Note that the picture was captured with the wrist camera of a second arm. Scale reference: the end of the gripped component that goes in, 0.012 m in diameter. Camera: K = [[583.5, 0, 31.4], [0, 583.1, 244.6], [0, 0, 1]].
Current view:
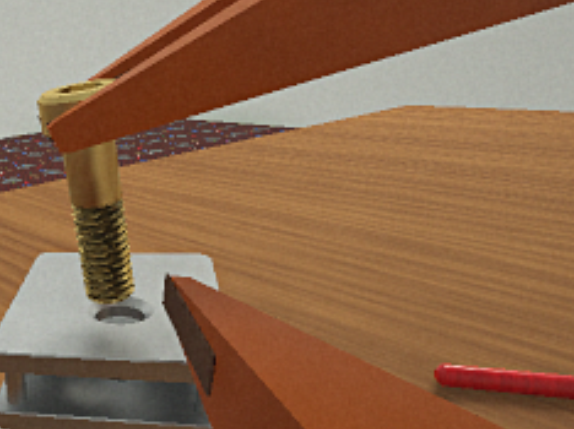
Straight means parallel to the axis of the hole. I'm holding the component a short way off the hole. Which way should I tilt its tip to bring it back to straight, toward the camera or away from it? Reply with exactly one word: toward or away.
toward
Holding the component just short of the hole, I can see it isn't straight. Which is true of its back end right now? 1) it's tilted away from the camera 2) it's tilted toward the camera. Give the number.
2
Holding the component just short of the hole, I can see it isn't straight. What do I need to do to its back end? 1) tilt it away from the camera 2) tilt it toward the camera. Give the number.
1
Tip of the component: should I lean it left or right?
Left.
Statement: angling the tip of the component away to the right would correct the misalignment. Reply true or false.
false
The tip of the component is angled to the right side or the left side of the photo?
It is angled to the right side.
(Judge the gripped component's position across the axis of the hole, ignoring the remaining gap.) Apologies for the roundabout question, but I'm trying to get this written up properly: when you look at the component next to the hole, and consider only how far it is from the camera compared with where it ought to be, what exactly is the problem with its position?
It's too close to the camera
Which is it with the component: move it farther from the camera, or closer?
Move it farther from the camera, 7.0 mm.
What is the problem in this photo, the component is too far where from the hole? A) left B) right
A
